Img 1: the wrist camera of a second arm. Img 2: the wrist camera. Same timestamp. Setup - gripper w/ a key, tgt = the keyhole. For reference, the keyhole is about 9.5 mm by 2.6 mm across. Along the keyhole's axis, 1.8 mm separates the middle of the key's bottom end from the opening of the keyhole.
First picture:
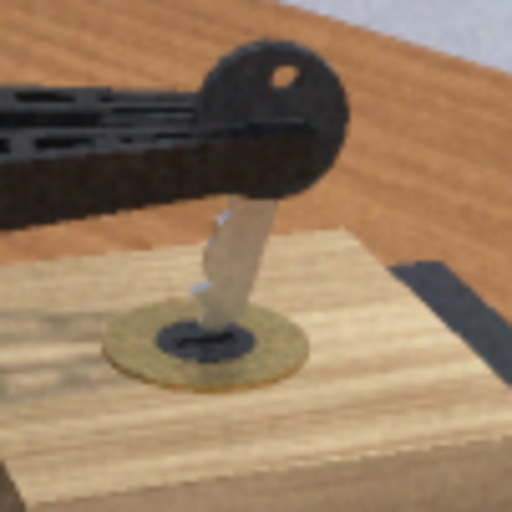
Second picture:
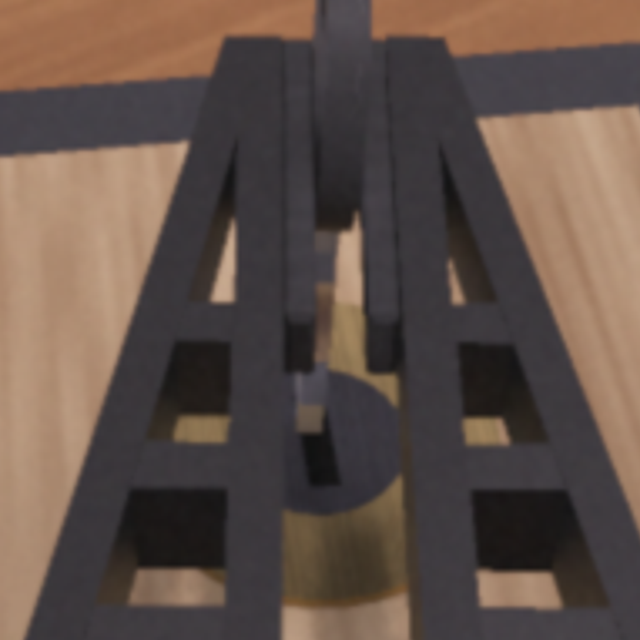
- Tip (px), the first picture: [207, 326]
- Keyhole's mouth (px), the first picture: [205, 340]
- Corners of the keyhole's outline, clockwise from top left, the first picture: [171, 340], [233, 333], [239, 340], [177, 348]
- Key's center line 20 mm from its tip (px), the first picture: [246, 198]
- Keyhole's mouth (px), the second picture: [316, 439]
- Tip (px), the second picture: [308, 422]
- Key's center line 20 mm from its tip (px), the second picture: [326, 213]
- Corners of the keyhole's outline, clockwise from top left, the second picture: [293, 395], [323, 392], [341, 485], [309, 488]
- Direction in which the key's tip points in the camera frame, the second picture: [-0.06, 0.89, 0.45]
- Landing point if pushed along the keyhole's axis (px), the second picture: [307, 435]
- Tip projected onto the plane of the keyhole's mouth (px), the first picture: [207, 338]
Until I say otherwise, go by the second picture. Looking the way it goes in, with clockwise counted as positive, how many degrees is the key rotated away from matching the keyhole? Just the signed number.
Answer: +8
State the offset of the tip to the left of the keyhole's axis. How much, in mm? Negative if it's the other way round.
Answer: 0.8
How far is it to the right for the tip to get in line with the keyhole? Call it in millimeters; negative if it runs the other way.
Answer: 0.8
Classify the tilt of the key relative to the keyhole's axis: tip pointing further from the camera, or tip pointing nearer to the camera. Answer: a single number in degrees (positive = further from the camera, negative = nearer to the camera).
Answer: -14
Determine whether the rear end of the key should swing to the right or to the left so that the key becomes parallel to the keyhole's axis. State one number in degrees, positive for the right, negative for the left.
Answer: -2
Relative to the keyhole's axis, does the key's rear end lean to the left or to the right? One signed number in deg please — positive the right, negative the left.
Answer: 2
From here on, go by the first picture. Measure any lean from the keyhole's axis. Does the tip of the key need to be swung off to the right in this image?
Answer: Yes.
